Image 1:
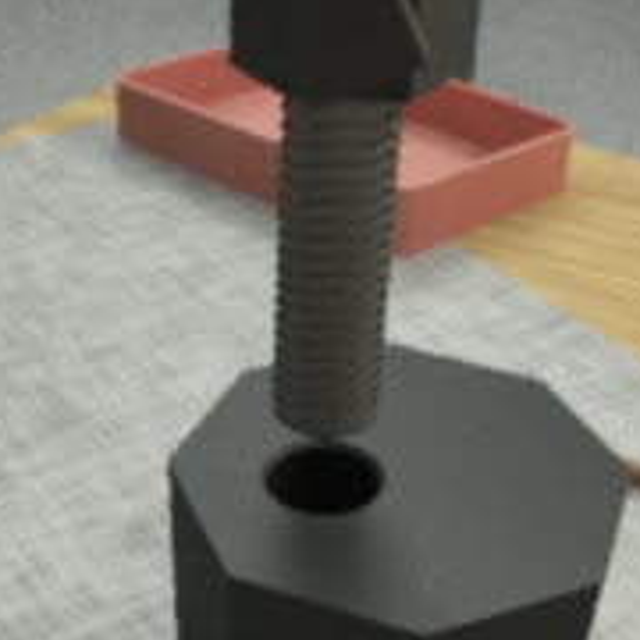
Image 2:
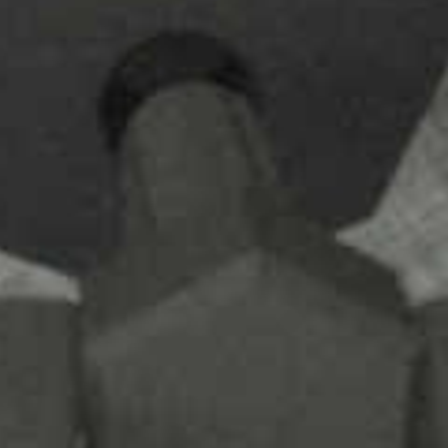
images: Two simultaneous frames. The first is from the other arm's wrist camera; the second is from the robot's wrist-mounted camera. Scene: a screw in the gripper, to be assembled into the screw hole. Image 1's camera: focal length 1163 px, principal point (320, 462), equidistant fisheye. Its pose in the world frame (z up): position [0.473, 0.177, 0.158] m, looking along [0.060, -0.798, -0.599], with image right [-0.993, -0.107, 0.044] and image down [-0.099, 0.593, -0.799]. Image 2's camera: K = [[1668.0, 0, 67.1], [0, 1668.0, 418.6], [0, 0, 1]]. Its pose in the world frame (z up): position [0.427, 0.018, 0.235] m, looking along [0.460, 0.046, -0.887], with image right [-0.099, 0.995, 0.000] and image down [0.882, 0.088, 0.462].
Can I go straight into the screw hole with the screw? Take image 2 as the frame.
Yes. It's lined up and straight, so slide it straight in.
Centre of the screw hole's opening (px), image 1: (323, 476)
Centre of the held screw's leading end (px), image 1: (325, 409)
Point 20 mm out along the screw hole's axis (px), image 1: (329, 364)
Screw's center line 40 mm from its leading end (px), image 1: (339, 152)
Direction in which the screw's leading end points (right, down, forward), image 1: [-0.04, 0.80, 0.60]
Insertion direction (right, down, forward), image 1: [-0.04, 0.80, 0.60]
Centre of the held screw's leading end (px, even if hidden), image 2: (192, 150)
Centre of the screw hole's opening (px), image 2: (180, 113)
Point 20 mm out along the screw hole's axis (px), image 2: (192, 171)
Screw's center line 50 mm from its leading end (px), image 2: (232, 346)
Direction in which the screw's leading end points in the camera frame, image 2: [0.00, -0.46, 0.89]
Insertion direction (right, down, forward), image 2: [0.00, -0.46, 0.89]
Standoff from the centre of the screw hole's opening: 12.5 mm
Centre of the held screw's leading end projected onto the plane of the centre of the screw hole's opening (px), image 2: (185, 115)
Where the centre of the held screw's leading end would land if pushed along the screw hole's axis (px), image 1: (321, 478)

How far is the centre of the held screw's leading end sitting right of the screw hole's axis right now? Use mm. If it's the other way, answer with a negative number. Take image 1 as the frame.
-0.2
